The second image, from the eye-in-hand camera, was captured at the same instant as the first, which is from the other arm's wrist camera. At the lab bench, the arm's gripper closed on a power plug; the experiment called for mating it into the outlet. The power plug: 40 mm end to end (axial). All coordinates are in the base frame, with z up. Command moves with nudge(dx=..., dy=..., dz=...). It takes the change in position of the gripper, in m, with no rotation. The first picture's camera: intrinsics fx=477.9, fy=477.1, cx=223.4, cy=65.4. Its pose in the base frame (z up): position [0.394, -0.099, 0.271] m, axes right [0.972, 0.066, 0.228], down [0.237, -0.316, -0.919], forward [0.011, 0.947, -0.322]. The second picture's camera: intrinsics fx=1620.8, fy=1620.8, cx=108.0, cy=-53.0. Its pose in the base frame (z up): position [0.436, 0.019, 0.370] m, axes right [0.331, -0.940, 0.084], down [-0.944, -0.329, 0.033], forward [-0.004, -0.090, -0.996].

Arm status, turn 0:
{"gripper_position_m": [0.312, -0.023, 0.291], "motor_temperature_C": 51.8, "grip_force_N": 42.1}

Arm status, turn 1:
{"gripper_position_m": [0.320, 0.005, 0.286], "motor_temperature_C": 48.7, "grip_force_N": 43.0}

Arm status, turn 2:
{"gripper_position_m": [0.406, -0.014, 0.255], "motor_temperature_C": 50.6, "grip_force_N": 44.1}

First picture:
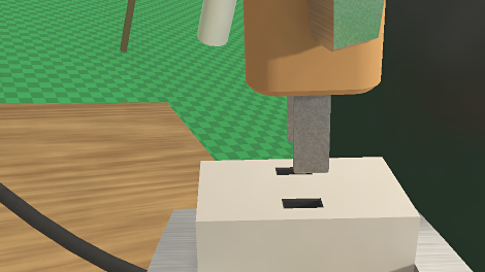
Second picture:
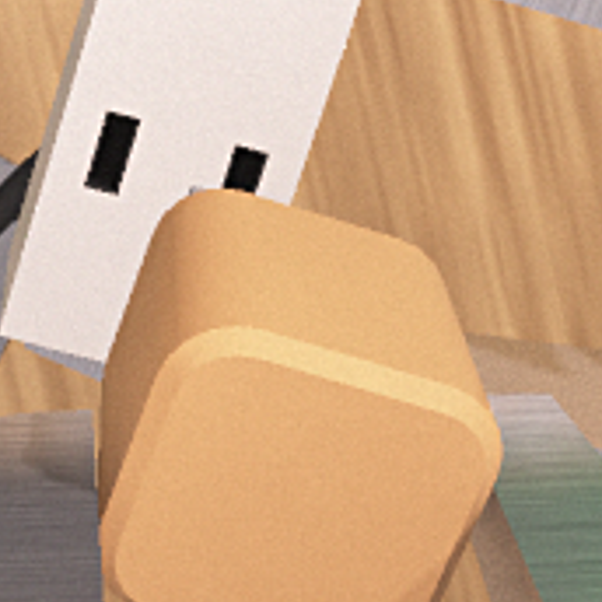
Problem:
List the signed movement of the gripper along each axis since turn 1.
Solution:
[0.086, -0.019, -0.031]
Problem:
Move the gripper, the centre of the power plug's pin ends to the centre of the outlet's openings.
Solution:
nudge(dx=0.002, dy=0.007, dz=-0.011)
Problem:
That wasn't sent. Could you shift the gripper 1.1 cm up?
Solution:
nudge(dx=0.000, dy=0.000, dz=0.011)
